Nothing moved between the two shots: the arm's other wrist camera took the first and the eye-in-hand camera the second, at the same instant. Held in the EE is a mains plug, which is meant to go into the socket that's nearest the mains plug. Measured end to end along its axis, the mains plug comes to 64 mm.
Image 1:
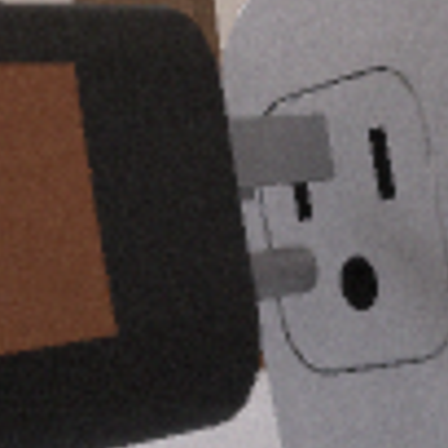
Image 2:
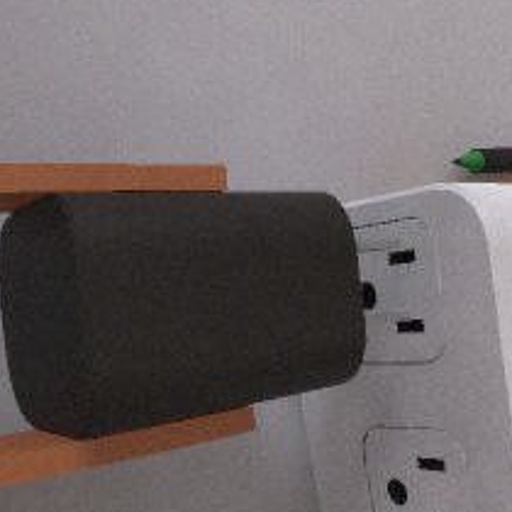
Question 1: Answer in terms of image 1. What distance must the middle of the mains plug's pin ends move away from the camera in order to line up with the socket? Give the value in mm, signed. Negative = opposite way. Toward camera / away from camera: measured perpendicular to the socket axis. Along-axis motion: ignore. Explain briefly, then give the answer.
Image 1: tip at [295, 210], socket at [348, 225]
Image 2: tip at [375, 282], socket at [387, 293]
Let g be the gap along the axis, d the offset away from image 1's camera, and s the offset downward in image 1
s ≈ -2.1 mm
In image 1 it looks 5.2 mm out along the axis: 0.73 g + 0.68 d + 0.01 s = 5.2
In image 2 it looks -2.3 mm across the axis (down is positive): -0.99 d - 0.1 s = -2.3
Solving: g = 4.8 mm, d = 2.5 mm
Answer: -2.5

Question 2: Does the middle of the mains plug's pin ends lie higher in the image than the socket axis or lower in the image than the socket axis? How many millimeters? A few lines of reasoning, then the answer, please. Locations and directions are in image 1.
Tip at [295, 210], socket at [348, 225]
Gap along the axis ≈ 4.7 mm
Pushed straight in, it lands at [329, 206]
Its miss has a component of 21.1 px up in the image
Scale that way ≈ 9.97 px/mm
Offset = 21.1 / 9.97 = 2.1 mm
Answer: 2.1 mm higher

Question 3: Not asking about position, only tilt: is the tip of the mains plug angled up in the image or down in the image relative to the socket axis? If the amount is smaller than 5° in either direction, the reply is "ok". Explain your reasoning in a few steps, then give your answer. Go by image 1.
Tip at [295, 210]
20 mm back along its center line: [134, 226]
If it were straight, that would be at [134, 226]
The difference has a component of 0.0 px down in the image
At about 11.2 px/mm, that's 0.0 / 11.2 = 0.0 mm
Its tail end leans asin(0.0 / 20) = 0° that way
Answer: ok

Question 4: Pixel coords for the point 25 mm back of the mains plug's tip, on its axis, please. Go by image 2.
[263, 295]

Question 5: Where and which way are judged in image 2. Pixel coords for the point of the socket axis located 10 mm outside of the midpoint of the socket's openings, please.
[347, 299]

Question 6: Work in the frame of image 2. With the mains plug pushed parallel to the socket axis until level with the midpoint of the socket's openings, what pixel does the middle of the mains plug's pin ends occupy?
[394, 280]
